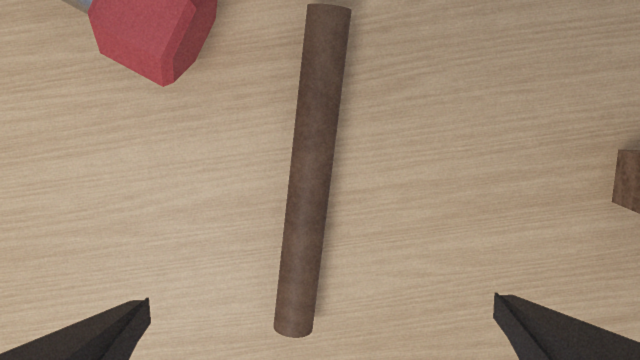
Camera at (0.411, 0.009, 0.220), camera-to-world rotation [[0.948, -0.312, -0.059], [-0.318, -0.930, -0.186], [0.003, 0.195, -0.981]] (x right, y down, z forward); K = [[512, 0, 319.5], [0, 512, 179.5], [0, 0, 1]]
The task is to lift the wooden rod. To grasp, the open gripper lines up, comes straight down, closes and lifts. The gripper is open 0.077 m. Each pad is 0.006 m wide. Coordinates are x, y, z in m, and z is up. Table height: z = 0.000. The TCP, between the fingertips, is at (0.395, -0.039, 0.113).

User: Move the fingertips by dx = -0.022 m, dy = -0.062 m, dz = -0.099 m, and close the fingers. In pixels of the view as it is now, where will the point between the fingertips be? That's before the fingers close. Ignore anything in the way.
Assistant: (317, 347)

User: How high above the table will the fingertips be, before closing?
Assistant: 0.014 m

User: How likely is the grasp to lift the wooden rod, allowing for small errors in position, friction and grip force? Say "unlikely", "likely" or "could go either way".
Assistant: unlikely

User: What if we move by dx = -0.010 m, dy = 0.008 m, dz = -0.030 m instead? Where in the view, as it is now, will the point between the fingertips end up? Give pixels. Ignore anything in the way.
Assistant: (279, 246)
